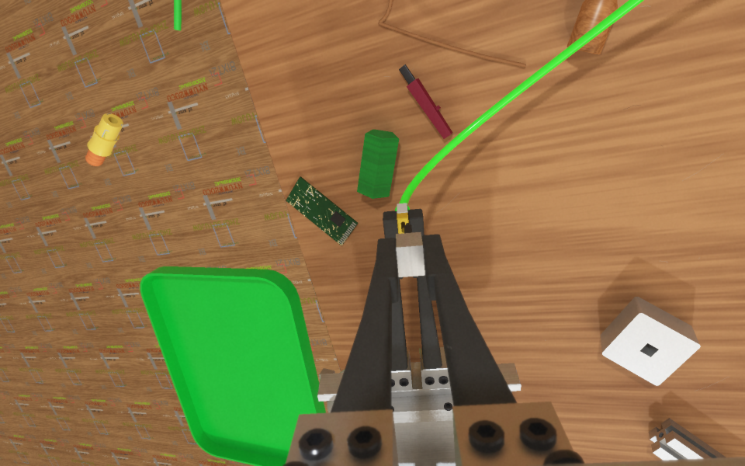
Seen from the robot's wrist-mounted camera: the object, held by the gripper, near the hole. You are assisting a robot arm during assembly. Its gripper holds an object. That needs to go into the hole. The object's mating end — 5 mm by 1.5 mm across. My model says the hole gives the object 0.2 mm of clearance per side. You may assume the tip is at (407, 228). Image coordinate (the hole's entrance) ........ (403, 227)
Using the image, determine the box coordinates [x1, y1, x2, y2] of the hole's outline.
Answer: [400, 221, 405, 232]
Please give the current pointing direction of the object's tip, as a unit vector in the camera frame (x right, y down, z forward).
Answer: [0.04, -0.34, 0.94]
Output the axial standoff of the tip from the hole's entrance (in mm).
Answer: 8
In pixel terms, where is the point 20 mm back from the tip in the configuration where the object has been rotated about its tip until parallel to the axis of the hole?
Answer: (409, 245)
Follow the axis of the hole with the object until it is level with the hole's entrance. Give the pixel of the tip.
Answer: (407, 221)
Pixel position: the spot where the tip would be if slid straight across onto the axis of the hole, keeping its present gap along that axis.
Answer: (403, 233)
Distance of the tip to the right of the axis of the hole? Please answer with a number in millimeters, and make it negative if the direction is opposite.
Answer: 2
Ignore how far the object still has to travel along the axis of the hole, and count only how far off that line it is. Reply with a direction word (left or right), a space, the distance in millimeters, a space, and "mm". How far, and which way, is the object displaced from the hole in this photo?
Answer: right 2 mm
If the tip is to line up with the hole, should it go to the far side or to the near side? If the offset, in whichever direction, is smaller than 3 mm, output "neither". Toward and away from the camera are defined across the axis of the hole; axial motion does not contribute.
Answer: neither
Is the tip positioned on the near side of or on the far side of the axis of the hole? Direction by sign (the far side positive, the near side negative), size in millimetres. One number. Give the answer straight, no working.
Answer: -2
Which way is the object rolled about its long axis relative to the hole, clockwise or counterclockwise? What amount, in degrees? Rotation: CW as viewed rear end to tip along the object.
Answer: 0 degrees
